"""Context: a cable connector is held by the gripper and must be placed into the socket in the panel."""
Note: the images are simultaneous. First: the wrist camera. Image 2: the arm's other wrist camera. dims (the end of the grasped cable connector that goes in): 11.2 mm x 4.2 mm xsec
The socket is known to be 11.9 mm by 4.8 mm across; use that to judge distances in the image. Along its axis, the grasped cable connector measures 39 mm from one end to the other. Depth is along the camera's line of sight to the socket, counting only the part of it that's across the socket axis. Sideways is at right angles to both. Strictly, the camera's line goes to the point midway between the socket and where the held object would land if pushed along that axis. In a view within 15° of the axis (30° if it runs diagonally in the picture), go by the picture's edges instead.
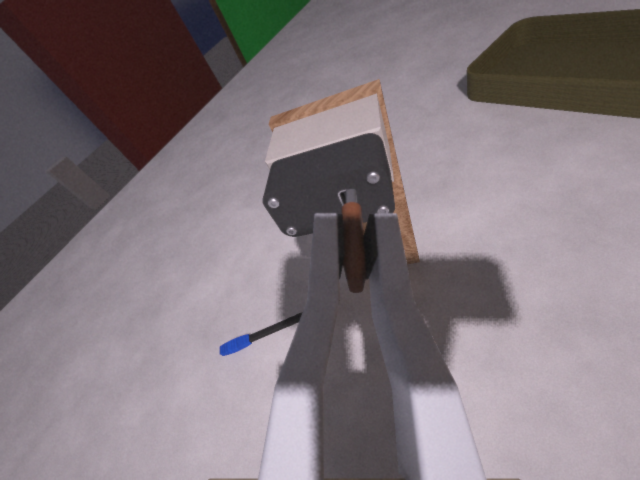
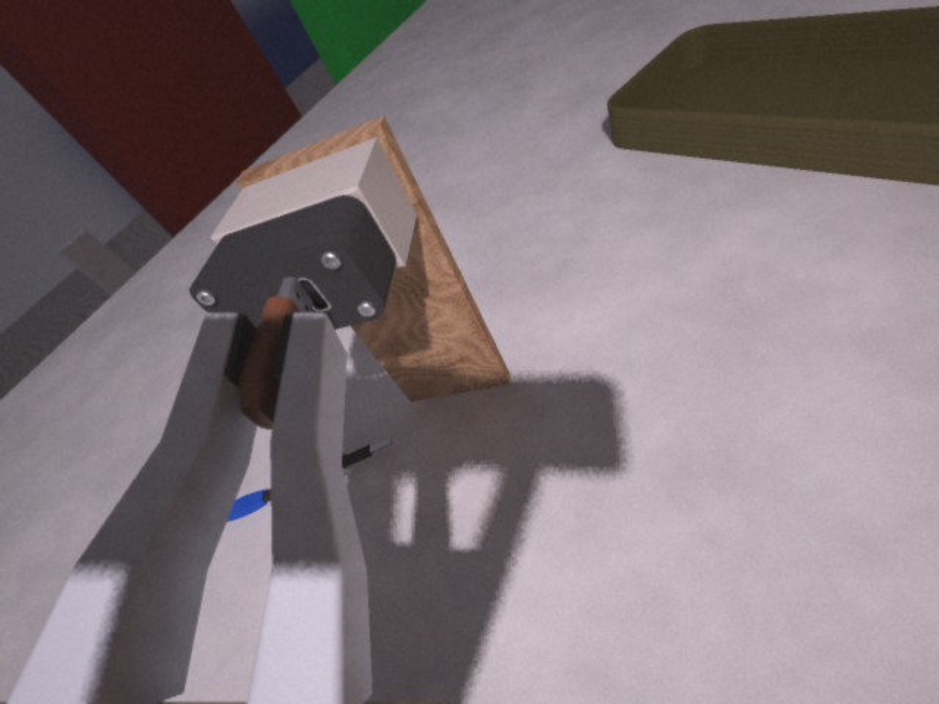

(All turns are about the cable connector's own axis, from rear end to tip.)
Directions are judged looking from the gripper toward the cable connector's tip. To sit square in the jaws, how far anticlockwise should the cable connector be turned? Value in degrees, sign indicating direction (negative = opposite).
-10
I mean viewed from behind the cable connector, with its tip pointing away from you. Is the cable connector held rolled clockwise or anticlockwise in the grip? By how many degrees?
Anticlockwise, 10°
